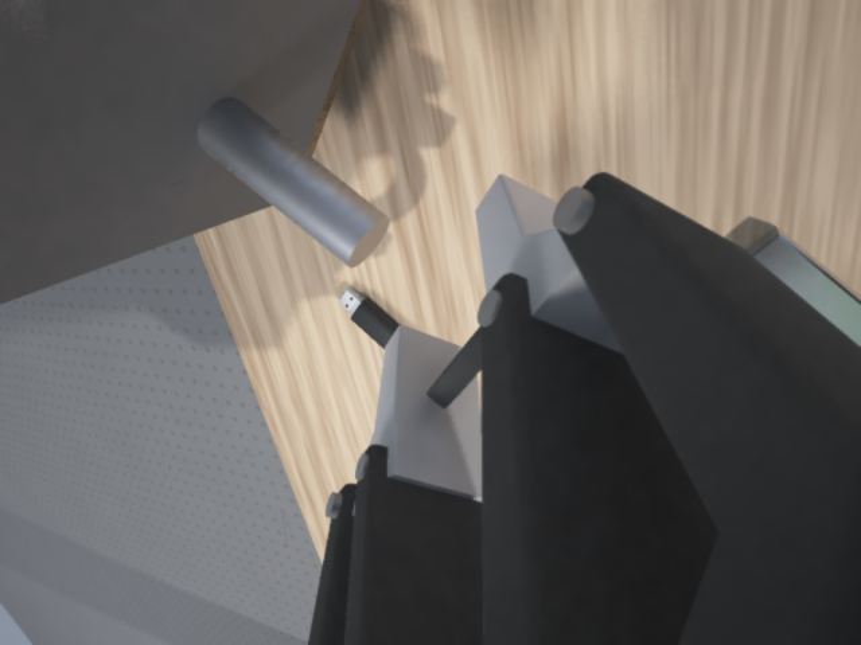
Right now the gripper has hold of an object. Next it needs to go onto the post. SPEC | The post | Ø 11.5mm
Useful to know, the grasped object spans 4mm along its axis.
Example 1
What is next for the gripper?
It's lined up and straight, so slide it straight on.

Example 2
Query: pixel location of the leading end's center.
(477,329)

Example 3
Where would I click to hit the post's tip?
(369,242)

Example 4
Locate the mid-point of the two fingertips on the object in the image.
(475,290)

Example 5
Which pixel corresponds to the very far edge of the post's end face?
(375,248)

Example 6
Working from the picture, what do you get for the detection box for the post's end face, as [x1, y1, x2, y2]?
[348, 217, 389, 268]

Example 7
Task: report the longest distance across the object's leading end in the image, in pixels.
167 px

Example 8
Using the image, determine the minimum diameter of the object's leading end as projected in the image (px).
2 px

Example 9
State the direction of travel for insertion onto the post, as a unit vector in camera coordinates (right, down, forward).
[-0.78, -0.63, 0.08]

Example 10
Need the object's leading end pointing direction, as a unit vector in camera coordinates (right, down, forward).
[-0.78, -0.63, 0.08]

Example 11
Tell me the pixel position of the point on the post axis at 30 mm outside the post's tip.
(499,346)

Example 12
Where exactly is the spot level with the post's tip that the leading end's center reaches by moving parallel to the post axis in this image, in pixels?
(371,244)

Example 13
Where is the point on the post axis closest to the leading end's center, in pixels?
(477,329)
